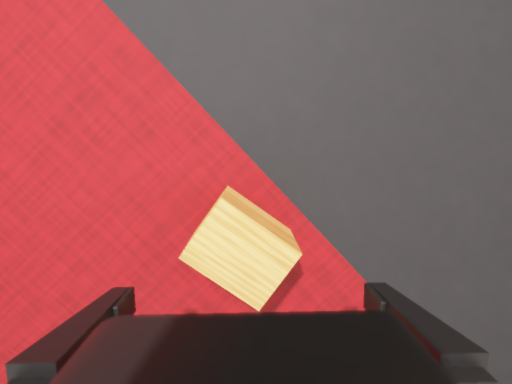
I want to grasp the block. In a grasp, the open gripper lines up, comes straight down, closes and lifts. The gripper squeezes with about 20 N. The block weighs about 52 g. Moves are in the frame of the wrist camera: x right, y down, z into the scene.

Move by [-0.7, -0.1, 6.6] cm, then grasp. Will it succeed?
No

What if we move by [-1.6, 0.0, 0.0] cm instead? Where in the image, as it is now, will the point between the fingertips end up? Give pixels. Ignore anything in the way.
[209, 296]

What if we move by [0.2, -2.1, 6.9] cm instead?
[256, 225]
